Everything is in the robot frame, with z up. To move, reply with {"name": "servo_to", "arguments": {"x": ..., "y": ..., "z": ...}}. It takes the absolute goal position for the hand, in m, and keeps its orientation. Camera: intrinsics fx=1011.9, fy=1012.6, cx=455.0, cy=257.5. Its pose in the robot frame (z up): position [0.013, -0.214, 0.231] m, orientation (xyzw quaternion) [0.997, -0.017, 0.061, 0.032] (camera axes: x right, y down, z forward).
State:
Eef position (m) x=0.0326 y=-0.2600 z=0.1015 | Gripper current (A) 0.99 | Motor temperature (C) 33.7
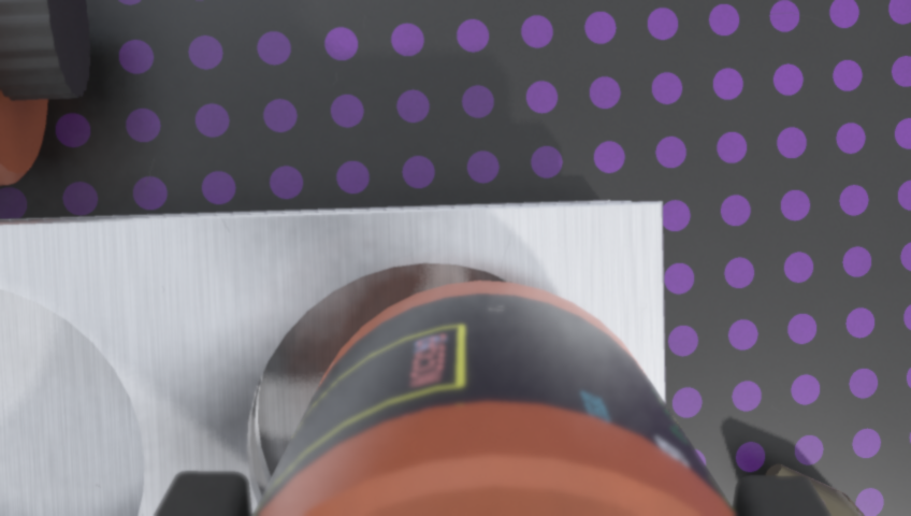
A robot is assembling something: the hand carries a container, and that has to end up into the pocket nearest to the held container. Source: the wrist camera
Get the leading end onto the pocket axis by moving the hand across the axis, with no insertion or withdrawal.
{"name": "servo_to", "arguments": {"x": 0.0243, "y": -0.2608, "z": 0.1015}}
